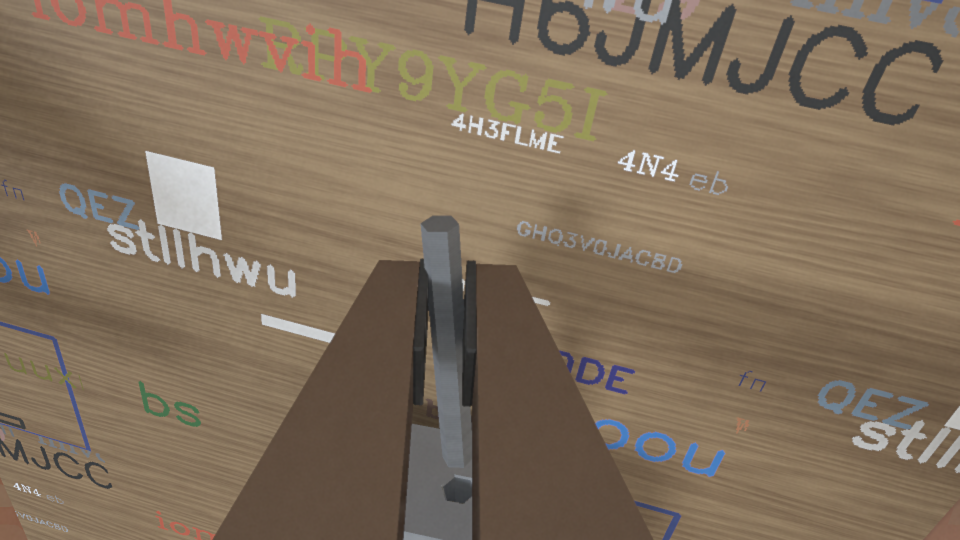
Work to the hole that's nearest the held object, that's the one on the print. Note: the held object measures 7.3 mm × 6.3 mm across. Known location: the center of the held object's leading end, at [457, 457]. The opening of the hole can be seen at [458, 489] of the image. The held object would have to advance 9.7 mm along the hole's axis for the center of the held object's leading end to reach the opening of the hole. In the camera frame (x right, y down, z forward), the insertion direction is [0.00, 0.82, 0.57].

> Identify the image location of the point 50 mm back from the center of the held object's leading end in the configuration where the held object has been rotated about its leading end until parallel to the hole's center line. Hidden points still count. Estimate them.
[454, 284]
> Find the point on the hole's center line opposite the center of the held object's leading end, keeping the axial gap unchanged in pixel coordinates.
[458, 462]
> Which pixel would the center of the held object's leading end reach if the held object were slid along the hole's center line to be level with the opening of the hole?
[458, 483]
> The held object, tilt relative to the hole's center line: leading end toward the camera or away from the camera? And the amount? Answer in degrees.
Toward, 2.6°
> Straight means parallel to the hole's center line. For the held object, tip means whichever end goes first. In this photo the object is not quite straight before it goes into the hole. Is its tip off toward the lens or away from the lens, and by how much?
Toward the lens, 2.6°
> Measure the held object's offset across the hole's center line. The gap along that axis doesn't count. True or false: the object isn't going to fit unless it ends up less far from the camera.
True
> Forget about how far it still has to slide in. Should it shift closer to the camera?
Yes
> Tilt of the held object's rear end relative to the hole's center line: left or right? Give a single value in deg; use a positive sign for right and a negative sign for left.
-2.3
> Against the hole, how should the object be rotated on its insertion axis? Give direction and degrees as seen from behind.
Clockwise 8.3°
